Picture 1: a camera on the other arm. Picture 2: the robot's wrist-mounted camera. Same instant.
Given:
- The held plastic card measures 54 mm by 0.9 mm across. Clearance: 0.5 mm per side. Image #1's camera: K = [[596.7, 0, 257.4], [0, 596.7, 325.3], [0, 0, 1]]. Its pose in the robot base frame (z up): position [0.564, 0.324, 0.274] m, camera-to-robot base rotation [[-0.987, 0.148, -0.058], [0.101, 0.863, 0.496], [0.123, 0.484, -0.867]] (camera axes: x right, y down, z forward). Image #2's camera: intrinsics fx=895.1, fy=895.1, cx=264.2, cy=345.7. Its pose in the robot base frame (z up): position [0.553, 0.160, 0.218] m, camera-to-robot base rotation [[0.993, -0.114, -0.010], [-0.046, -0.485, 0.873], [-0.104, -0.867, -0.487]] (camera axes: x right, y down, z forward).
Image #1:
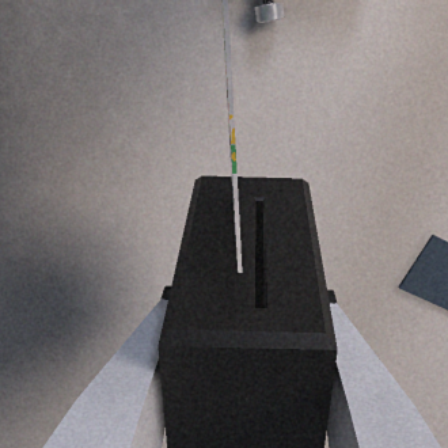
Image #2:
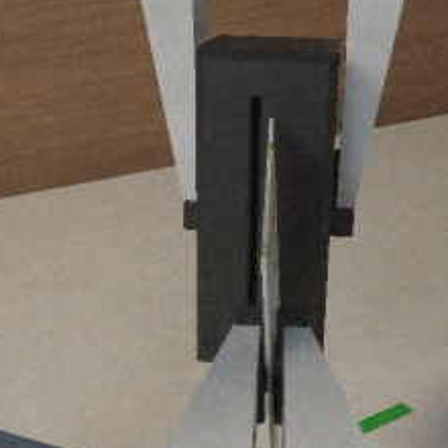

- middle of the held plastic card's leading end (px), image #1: [236, 227]
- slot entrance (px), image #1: [259, 244]
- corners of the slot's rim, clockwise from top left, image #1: [256, 199], [262, 199], [264, 305], [255, 305]
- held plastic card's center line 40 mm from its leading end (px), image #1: [227, 52]
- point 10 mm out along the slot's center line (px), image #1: [260, 207]
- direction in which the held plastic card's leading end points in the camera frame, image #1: [0.03, 0.86, 0.50]
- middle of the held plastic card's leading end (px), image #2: [275, 223]
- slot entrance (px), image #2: [254, 207]
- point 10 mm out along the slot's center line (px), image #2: [250, 217]
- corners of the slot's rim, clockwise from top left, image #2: [252, 100], [260, 100], [255, 306], [248, 305]
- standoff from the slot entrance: 2.9 mm
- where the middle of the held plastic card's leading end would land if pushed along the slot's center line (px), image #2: [275, 220]
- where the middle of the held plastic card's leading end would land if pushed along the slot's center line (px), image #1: [236, 238]
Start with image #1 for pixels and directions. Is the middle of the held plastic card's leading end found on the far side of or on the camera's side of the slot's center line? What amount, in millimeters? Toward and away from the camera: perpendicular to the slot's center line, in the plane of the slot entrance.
far side, 3.0 mm
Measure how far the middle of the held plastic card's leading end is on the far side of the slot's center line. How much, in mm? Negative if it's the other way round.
3.0
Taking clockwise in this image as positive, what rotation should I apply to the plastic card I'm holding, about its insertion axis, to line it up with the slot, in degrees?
+3°
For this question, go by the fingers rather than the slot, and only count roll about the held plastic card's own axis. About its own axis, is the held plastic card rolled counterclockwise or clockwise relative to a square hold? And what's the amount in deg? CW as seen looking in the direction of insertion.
counterclockwise, 3°
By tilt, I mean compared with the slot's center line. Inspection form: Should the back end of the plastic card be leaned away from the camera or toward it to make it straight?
The back end should be leaned 6° toward the camera.
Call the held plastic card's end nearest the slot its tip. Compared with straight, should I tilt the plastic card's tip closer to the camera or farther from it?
Farther from the camera.
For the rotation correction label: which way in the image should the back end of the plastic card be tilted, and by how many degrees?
Right, 4°
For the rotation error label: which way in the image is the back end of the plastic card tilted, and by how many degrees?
Left, 4°
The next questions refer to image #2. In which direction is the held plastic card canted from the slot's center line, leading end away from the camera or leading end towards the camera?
towards
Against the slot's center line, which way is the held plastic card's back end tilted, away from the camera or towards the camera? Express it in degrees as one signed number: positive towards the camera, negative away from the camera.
-5
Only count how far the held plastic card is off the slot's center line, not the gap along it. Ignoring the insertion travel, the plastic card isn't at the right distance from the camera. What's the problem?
It's too far from the camera.
